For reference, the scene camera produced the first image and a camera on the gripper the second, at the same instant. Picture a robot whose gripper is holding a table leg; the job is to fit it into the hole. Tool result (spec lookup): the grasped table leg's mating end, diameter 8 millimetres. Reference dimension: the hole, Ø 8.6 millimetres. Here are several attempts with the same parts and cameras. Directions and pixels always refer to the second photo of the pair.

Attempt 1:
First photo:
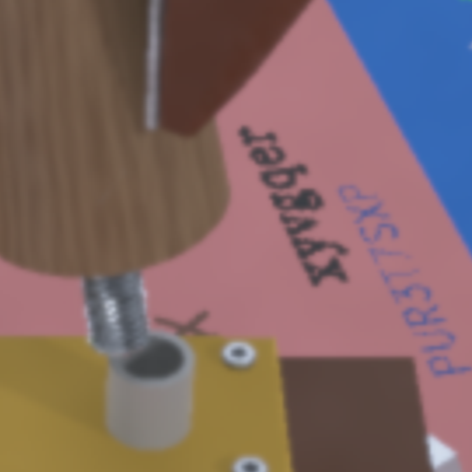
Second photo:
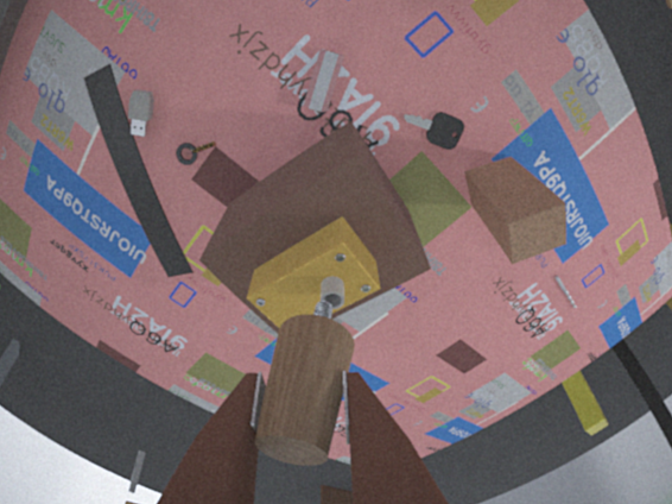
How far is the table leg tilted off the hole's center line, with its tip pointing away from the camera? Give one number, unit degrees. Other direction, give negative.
-1

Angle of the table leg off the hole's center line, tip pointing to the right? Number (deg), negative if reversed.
+9

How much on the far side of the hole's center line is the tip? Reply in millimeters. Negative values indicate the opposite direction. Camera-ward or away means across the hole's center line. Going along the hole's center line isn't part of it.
+1.8
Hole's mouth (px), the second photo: (332, 300)
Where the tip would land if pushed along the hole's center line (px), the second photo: (324, 303)

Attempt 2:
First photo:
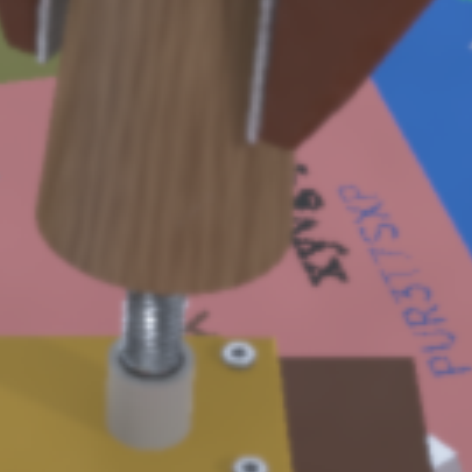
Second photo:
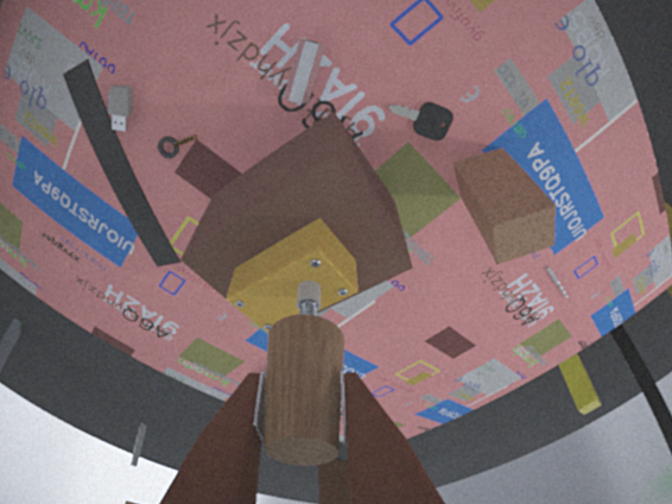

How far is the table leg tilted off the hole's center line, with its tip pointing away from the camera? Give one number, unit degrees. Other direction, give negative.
+5

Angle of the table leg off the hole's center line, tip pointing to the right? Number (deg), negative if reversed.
0

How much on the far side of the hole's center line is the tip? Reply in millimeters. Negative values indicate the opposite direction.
+0.3
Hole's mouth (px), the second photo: (308, 305)
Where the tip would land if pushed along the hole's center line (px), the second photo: (308, 306)

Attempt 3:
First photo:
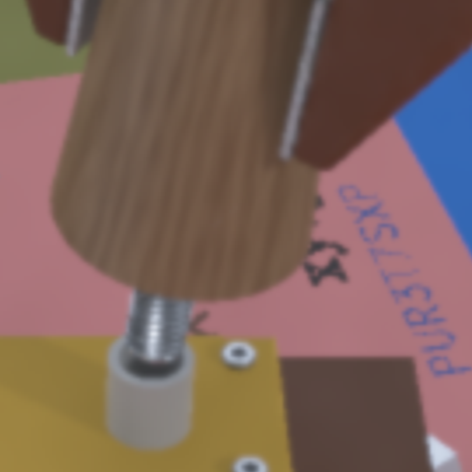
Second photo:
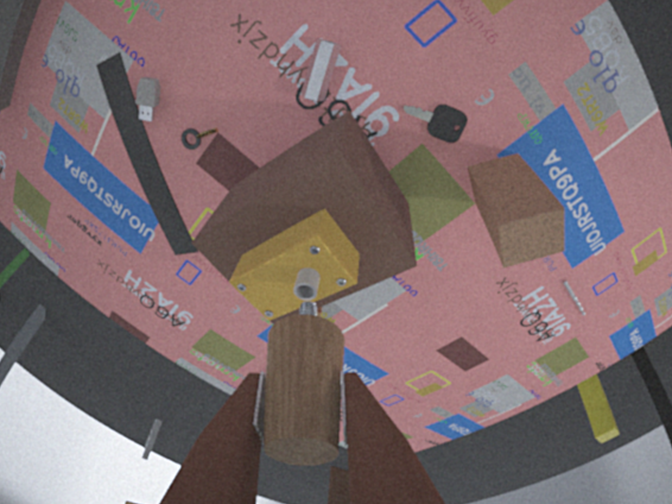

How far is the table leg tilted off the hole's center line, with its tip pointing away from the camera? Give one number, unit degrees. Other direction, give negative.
+4

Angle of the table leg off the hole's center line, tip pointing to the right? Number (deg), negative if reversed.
-6

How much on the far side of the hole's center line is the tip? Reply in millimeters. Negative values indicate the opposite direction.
+2.9
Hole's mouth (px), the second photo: (305, 291)
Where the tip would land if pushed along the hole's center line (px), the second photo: (310, 297)
